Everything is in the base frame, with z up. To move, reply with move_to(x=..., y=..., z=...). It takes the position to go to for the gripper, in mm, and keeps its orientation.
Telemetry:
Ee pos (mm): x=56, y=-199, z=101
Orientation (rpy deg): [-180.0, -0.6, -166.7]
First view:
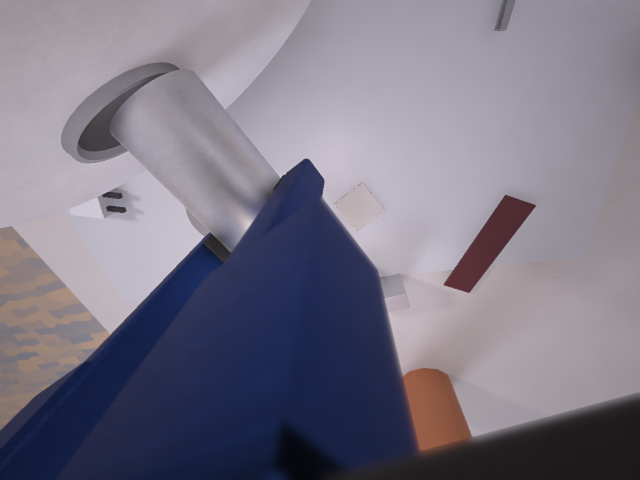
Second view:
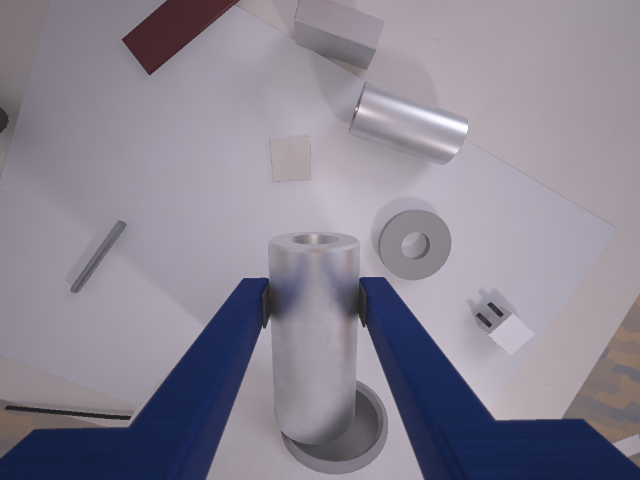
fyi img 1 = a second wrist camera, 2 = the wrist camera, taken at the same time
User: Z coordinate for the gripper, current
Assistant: 101

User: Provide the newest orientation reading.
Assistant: [-180.0, -0.6, -166.7]
